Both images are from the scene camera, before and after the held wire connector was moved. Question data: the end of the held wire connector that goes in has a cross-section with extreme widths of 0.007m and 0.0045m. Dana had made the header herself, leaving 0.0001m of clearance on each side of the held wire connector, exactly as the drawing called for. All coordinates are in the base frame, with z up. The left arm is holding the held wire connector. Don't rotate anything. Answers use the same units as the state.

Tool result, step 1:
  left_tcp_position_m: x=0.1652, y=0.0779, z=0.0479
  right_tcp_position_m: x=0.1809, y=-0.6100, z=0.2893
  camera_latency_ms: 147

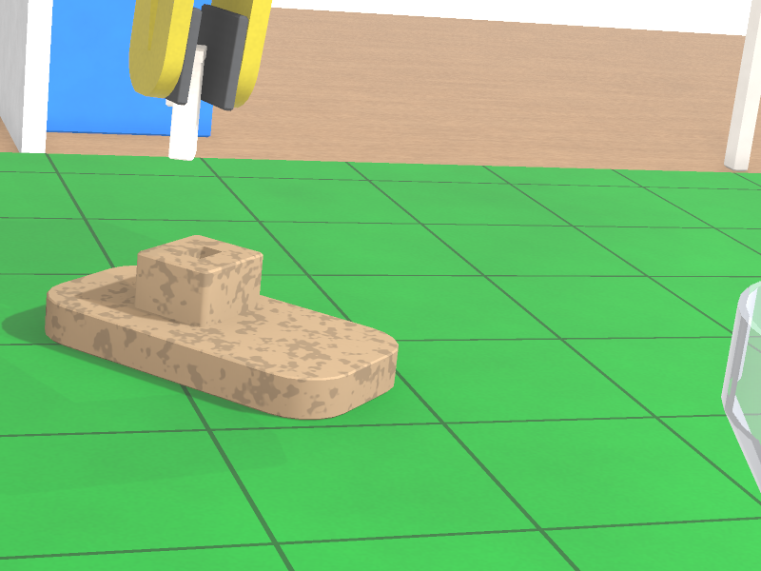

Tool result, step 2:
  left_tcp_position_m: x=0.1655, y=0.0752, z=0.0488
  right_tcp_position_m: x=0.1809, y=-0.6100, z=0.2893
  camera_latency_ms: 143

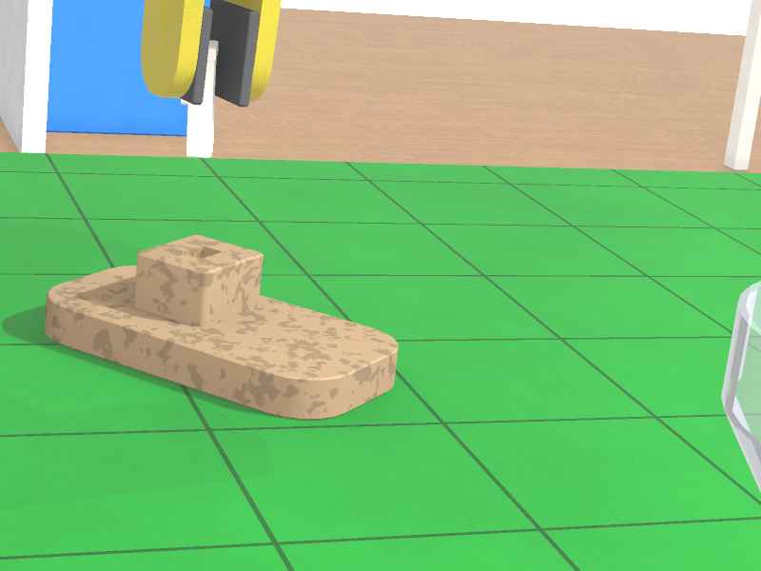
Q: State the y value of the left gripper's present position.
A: 0.0752 m
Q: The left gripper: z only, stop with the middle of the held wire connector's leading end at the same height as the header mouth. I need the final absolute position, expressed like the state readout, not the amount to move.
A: x=0.1655, y=0.0752, z=0.0292
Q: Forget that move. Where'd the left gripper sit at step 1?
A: x=0.1652, y=0.0779, z=0.0479
